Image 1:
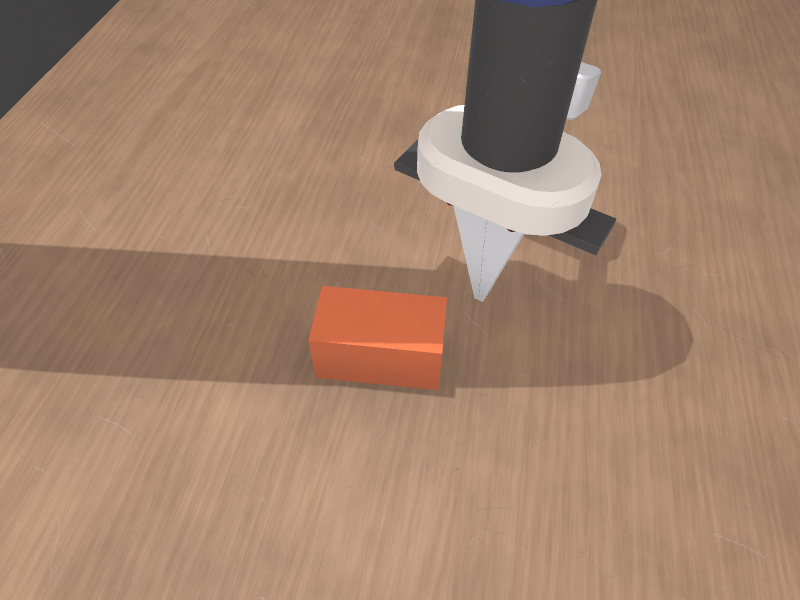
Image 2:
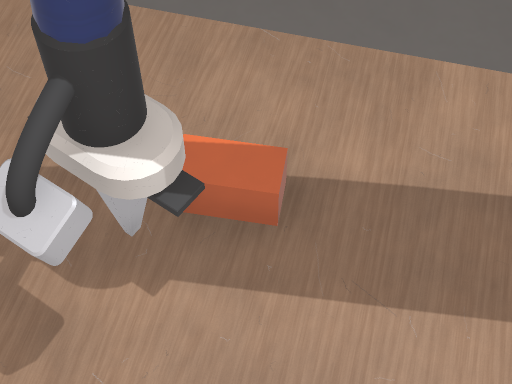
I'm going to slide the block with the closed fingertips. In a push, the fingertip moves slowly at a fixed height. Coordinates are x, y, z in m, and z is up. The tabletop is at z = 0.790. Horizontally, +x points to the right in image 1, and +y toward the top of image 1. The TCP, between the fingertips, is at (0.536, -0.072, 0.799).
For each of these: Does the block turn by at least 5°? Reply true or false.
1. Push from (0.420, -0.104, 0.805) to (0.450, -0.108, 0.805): false
